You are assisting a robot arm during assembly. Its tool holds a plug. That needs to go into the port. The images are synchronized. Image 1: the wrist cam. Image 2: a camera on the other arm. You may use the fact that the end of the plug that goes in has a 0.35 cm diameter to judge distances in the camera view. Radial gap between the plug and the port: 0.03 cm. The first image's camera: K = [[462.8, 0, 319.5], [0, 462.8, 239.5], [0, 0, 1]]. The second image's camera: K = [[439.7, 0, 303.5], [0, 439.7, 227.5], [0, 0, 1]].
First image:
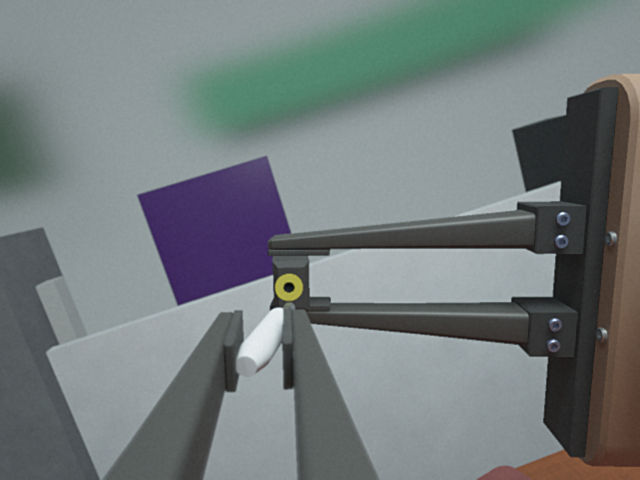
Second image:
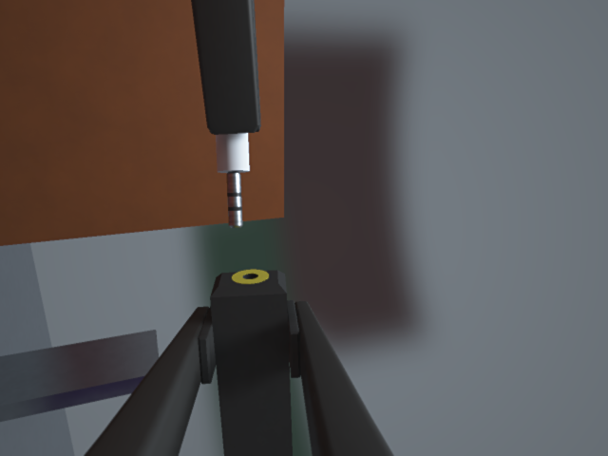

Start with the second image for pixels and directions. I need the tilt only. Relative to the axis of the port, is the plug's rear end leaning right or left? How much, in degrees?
Right, 1 degree

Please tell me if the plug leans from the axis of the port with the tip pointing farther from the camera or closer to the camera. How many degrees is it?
Closer, 13 degrees

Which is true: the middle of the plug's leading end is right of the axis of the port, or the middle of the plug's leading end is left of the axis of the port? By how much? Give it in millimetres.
Left, 2.9 mm

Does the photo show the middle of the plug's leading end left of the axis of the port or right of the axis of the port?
Left

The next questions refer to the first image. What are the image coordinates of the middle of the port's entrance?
[289, 287]

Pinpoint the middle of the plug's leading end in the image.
[290, 307]

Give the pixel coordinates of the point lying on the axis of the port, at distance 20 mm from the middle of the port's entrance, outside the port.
[289, 304]

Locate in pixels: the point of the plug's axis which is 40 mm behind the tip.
[252, 357]

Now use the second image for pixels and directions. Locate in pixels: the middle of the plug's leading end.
[235, 227]

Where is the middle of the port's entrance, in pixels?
[250, 276]

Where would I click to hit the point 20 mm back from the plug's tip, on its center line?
[232, 147]

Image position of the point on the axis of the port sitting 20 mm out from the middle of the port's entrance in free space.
[245, 201]

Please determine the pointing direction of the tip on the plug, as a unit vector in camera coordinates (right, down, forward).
[0.04, 1.00, 0.05]

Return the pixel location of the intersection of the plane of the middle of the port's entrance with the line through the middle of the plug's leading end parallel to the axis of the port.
[239, 277]

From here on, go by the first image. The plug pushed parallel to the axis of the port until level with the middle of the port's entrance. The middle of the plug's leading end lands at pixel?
[289, 295]

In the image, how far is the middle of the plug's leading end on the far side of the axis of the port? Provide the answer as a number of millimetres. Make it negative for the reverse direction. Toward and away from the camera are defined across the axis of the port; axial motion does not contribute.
2.9

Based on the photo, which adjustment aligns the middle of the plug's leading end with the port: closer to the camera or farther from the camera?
Closer
